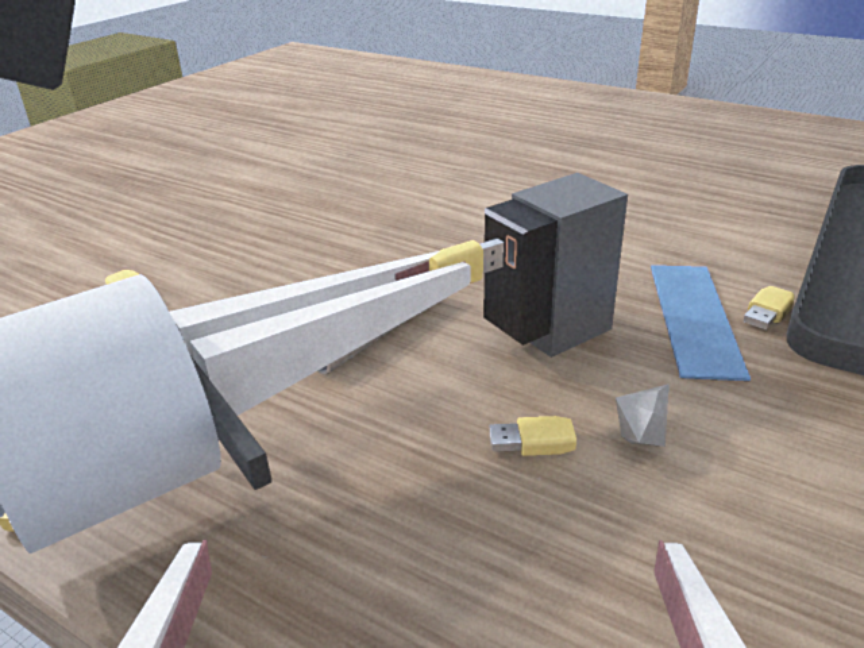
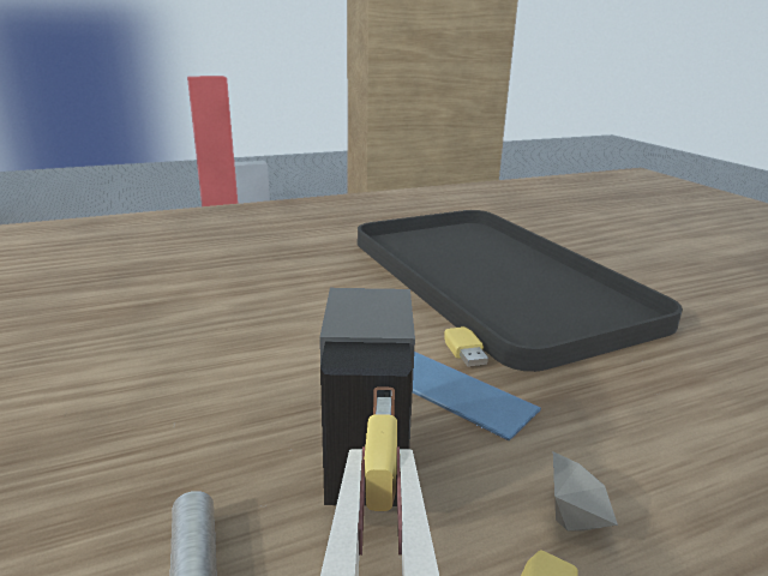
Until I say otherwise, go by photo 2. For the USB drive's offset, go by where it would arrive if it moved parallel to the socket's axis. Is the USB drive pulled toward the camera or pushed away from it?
pulled

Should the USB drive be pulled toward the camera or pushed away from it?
pushed

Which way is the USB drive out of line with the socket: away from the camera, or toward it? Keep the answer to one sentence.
It is out of line toward the camera.

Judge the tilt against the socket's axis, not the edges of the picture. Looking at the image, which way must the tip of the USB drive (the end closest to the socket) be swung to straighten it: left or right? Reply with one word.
left

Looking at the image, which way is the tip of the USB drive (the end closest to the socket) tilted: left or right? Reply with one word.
right
